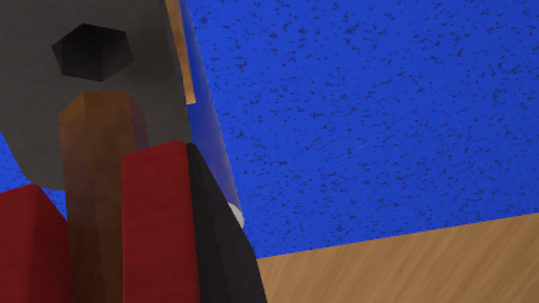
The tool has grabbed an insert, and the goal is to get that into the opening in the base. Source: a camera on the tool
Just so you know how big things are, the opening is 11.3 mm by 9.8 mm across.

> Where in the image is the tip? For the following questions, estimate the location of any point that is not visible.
(101, 114)

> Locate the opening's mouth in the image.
(93, 53)

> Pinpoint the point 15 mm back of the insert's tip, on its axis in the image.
(114, 217)

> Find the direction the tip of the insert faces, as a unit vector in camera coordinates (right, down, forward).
[-0.11, -0.80, 0.60]

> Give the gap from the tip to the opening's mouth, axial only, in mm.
7.3 mm

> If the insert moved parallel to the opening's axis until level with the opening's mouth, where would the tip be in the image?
(99, 72)

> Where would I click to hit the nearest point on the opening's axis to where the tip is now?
(95, 95)

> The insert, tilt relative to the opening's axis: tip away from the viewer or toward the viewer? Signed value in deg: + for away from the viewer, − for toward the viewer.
-5

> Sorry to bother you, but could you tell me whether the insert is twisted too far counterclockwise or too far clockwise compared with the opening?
Counterclockwise

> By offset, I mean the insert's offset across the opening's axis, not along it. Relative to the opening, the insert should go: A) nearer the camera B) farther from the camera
A

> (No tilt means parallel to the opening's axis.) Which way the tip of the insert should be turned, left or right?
It should be turned to the right.

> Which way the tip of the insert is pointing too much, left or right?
It points too much to the left.

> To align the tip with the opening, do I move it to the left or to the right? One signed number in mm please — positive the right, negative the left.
-0.7
